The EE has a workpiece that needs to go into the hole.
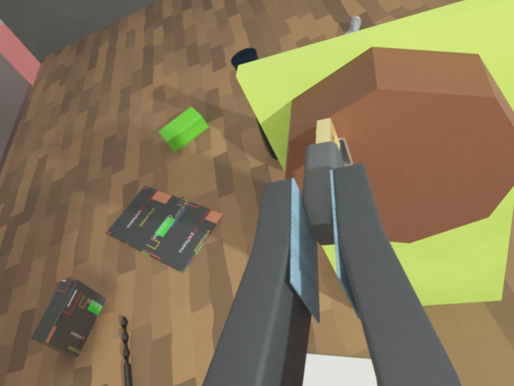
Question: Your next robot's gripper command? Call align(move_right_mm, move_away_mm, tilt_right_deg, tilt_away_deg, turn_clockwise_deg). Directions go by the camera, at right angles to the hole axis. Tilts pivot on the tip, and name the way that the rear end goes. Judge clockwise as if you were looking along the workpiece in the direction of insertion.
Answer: align(3.5, 10.4, 2, -2, 0)

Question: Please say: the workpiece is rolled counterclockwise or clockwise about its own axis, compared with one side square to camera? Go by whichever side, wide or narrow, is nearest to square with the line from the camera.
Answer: Counterclockwise
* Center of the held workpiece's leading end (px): (328,132)
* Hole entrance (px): (339,153)
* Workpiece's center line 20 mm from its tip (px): (326,182)
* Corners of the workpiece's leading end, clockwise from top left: (316,120), (330,117), (340,143), (326,145)
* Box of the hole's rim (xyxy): [328, 139, 351, 166]

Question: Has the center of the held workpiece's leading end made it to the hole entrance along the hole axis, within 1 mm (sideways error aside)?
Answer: Yes
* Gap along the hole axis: 0.000 m
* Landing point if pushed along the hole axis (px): (328,131)
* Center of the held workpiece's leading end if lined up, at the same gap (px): (339,154)
